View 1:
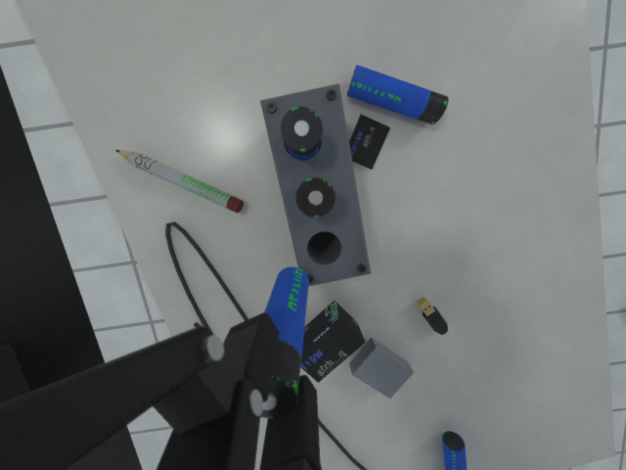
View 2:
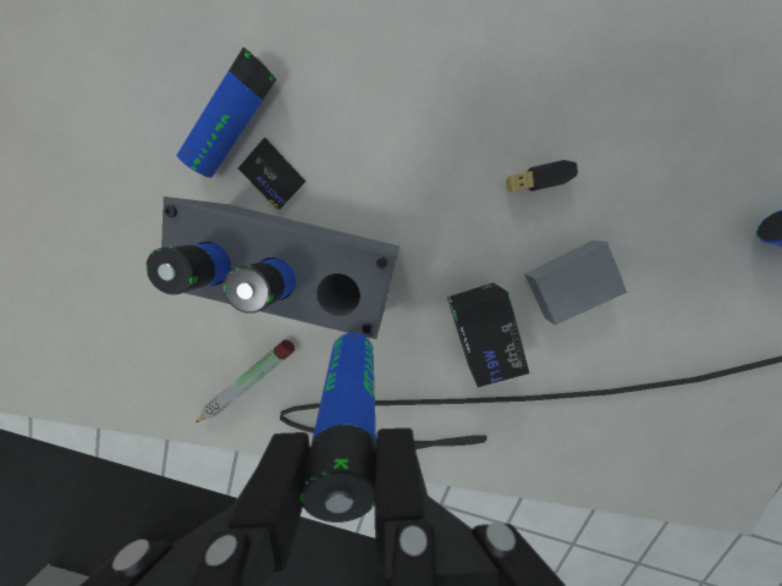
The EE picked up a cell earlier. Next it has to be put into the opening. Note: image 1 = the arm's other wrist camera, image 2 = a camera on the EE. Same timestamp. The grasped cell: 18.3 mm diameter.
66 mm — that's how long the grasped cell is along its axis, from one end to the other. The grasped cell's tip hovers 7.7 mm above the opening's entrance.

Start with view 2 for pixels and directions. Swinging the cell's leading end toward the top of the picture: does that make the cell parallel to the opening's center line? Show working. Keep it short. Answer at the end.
Leading end at [353, 350]
50 mm back along its center line: [344, 444]
If it were straight, that would be at [320, 426]
The difference has a component of 19.6 px toward the bottom of the picture
At about 3.05 px/mm, that's 19.6 / 3.05 = 6.4 mm
Its rear end leans asin(6.4 / 50) = 7° that way, so its leading end points toward the top of the picture
So: no
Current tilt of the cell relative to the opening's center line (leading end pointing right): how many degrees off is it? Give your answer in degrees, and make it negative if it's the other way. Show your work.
Leading end at [353, 350]
50 mm back along its center line: [344, 444]
If it were straight, that would be at [320, 426]
The difference has a component of 22.1 px right
At about 3.51 px/mm, that's 22.1 / 3.51 = 6.3 mm
Its rear end leans asin(6.3 / 50) = 7° that way, so its leading end points left
So: -7
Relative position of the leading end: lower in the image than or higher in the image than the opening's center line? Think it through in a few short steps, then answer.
Leading end at [353, 350], opening at [338, 295]
Gap along the axis ≈ 7.7 mm
Pushed straight in, it lands at [355, 343]
Its miss has a component of 48.1 px toward the bottom of the picture
Scale that way ≈ 2.04 px/mm
Offset = 48.1 / 2.04 = 23.6 mm
So: lower
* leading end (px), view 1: [292, 280]
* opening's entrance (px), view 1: [324, 248]
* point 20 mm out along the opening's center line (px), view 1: [327, 258]
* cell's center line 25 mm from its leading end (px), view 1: [286, 309]
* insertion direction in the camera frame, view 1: [-0.03, -0.18, 0.98]
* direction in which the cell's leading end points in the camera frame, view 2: [-0.07, -0.35, 0.93]
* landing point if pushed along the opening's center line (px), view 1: [293, 276]
